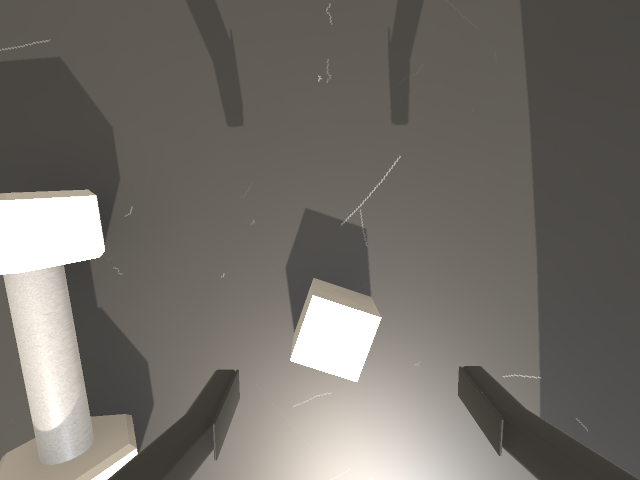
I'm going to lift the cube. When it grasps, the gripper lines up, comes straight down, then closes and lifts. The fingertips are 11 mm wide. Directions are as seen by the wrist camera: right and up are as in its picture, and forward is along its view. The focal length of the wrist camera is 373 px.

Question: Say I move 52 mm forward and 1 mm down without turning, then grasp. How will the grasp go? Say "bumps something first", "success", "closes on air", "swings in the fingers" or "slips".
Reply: closes on air

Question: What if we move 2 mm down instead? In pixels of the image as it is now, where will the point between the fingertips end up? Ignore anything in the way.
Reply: (348, 389)

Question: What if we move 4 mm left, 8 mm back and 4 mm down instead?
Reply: (339, 402)

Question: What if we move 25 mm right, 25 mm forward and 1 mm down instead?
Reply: (404, 360)

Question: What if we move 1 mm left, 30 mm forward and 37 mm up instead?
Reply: (341, 268)
